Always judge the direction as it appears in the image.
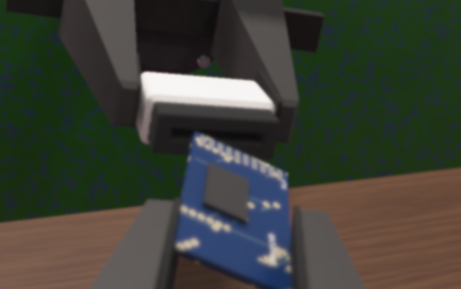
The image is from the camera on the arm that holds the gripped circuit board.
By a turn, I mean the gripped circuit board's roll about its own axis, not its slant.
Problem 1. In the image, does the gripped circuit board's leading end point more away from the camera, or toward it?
Away
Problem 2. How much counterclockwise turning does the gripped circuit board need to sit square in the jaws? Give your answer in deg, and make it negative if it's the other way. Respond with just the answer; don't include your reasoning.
+23.6
